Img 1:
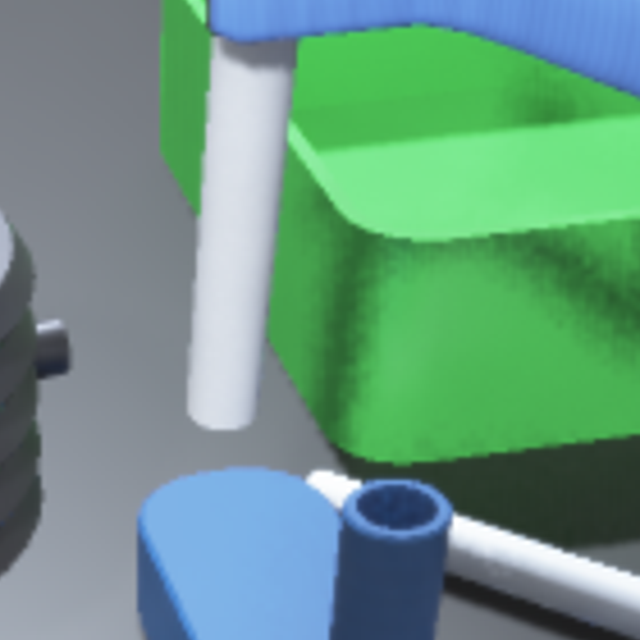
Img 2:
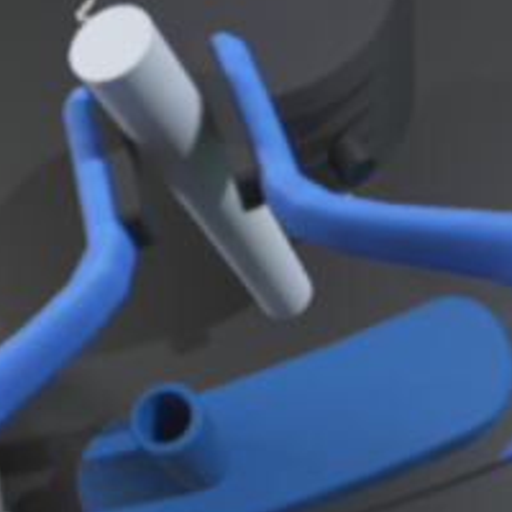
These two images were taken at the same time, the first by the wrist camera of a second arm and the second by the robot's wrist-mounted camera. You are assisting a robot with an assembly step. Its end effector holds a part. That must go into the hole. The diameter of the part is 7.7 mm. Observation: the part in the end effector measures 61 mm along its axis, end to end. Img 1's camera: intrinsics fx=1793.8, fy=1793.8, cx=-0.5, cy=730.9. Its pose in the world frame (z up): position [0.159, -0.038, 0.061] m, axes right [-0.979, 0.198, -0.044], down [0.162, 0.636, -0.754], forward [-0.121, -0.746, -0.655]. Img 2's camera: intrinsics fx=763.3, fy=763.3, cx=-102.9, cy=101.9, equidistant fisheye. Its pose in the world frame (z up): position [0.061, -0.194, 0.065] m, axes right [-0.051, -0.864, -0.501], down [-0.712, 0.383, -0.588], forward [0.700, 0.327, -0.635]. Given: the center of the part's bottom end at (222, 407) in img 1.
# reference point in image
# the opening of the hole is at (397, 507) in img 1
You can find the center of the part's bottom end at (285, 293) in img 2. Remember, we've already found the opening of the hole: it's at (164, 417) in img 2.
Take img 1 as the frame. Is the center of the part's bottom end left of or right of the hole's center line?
left
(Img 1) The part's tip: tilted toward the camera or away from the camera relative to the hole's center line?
away
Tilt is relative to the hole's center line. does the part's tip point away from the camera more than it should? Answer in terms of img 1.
yes
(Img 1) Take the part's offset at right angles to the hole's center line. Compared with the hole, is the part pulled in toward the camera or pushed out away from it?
Pushed out
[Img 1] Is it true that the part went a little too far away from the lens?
Yes
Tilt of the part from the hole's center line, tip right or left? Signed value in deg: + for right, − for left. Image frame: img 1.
-3
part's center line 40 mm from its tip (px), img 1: (254, 58)
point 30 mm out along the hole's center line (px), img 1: (431, 224)
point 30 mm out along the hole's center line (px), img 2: (105, 348)
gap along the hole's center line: 0.7 mm
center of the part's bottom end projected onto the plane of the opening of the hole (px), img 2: (286, 295)
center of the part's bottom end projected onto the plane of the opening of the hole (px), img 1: (222, 412)
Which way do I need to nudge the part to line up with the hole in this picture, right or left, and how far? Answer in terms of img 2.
Left, 23.2 mm
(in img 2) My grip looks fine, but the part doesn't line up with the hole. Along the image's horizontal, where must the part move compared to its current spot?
To the left of it.
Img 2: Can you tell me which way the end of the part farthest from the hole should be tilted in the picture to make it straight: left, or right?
Right
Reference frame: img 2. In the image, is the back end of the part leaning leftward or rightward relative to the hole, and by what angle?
Leftward, 8°
